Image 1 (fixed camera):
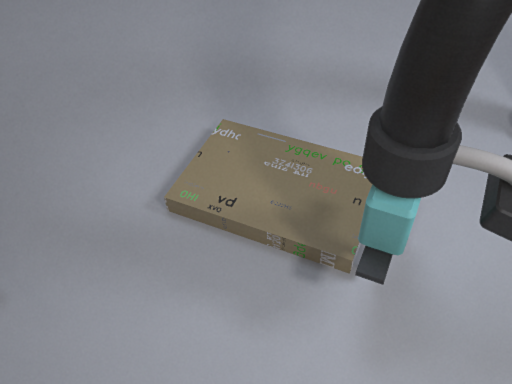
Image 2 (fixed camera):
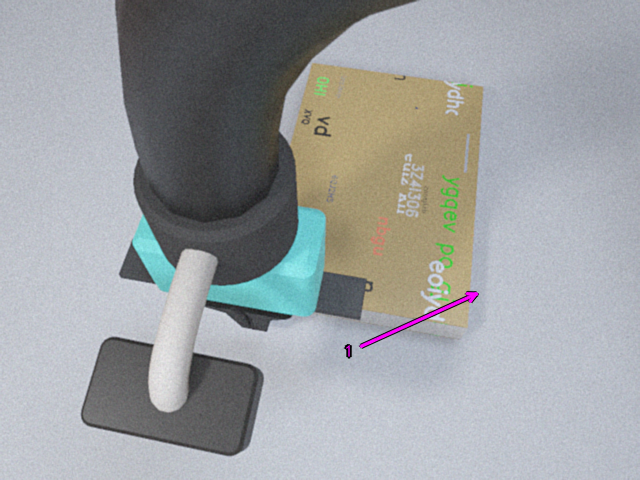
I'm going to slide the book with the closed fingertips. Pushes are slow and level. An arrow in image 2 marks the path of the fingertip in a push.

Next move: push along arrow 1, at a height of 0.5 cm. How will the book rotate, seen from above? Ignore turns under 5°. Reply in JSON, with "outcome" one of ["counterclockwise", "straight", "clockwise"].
{"outcome": "counterclockwise"}
